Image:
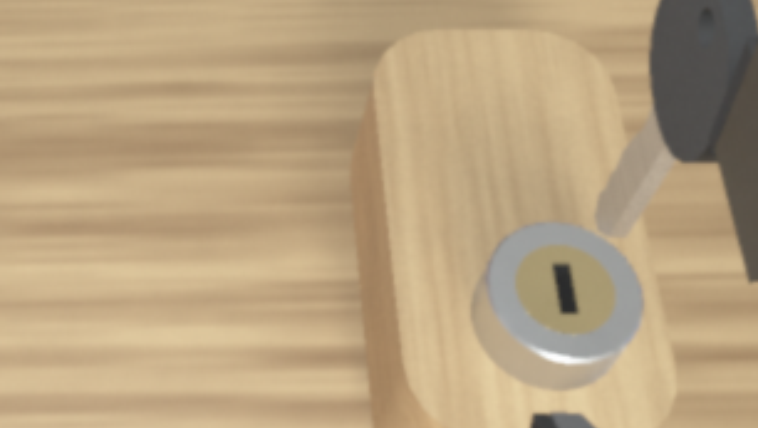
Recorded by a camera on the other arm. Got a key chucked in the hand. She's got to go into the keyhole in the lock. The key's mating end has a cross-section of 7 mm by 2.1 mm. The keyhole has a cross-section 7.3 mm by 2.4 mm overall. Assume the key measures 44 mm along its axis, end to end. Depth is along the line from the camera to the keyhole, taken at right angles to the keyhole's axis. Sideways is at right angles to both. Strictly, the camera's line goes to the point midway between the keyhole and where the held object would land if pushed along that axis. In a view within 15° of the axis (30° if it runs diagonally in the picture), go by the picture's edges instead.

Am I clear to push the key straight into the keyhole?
Yes. It's lined up and straight, so slide it straight in.
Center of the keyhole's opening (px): (565, 288)
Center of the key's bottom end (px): (604, 223)
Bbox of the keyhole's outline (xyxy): [551, 263, 579, 314]
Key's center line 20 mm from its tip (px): (656, 136)
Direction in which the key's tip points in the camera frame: [0.02, 0.55, 0.83]
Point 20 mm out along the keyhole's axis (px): (609, 216)
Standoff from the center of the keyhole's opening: 18.4 mm
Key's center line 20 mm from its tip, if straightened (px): (657, 136)
